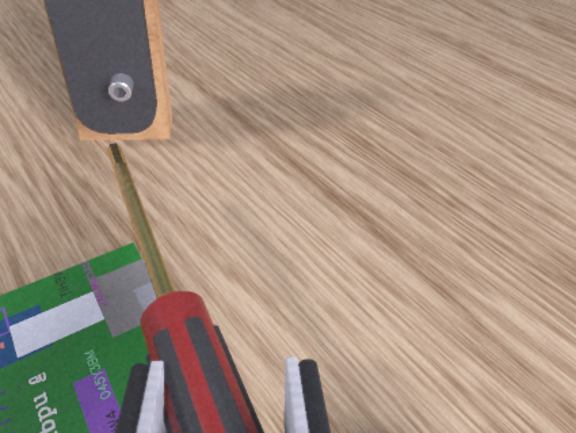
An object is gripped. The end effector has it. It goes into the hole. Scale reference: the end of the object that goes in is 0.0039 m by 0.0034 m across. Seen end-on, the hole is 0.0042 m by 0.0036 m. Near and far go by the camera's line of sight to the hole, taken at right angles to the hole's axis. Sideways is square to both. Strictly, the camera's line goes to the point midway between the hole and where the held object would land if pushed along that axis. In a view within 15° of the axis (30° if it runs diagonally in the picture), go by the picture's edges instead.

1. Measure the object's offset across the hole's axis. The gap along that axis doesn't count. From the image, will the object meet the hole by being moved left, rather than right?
Yes
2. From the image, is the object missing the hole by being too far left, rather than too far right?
No
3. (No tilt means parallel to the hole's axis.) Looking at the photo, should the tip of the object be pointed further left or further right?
It should be pointed further right.
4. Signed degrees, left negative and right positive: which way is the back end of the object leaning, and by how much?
+18°
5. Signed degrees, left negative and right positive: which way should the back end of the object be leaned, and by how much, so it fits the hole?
-18°
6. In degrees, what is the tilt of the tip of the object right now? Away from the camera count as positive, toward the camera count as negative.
+12°
